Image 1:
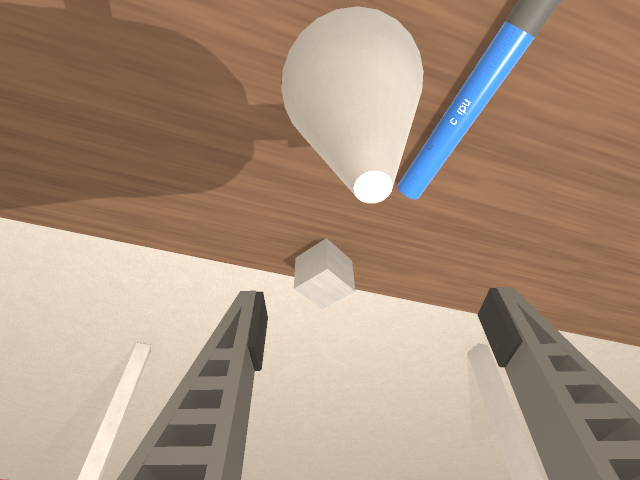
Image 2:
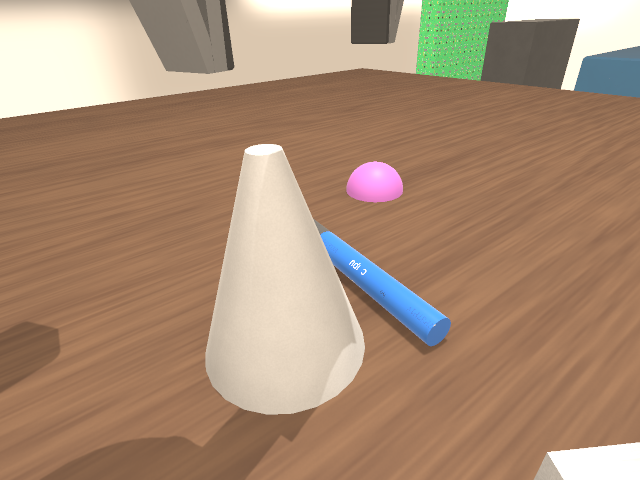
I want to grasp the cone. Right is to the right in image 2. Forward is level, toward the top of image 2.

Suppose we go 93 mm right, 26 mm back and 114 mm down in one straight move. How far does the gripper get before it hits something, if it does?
About 126 mm
